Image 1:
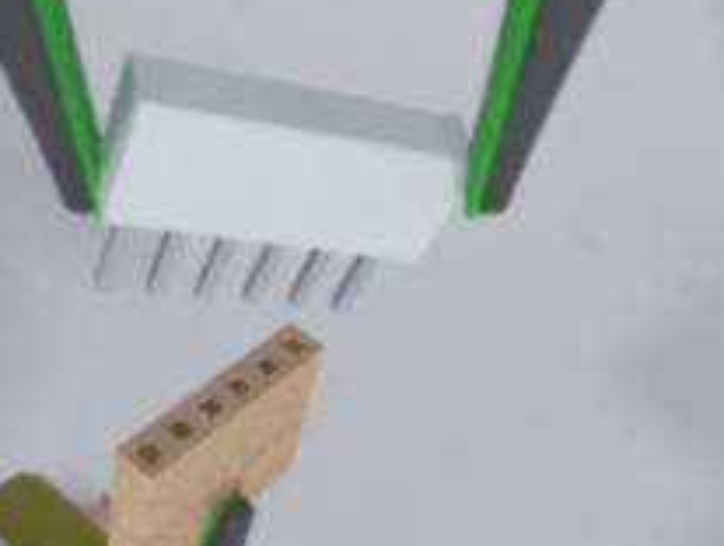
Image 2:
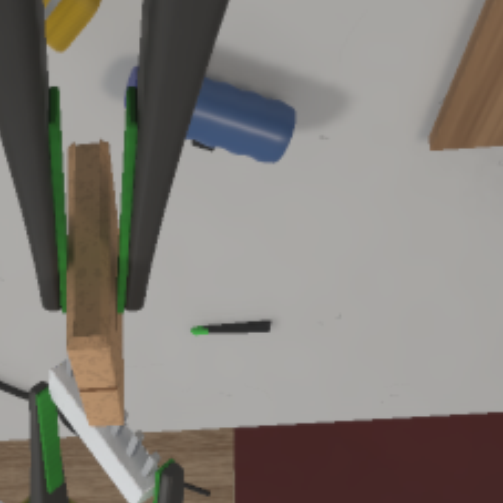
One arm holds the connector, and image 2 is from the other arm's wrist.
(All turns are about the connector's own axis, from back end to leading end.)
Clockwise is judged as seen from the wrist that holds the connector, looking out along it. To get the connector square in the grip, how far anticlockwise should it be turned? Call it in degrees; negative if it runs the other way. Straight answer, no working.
-13.2
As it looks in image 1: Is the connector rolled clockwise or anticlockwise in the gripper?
Anticlockwise
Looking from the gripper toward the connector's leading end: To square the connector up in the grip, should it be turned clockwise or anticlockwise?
Clockwise
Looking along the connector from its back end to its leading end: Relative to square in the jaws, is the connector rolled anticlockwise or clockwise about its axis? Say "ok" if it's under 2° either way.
Anticlockwise
